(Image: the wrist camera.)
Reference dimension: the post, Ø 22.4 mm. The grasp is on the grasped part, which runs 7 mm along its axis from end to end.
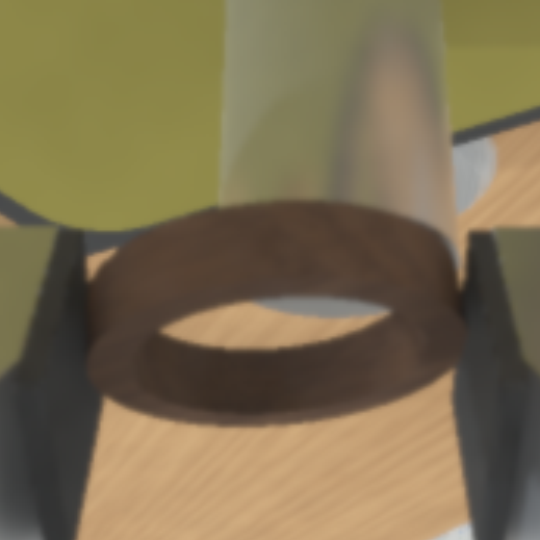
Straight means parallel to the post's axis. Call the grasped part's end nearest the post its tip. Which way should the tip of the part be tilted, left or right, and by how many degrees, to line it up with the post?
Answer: Right, 5 degrees
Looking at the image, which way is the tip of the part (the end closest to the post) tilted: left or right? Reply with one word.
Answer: left
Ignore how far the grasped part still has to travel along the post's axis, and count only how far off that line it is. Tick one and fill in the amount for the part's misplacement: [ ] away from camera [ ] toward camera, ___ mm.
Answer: Toward camera, 2 mm
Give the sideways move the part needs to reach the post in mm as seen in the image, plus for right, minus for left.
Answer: +6 mm
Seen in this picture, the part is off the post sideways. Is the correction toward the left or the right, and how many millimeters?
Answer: Toward the right, 6 mm
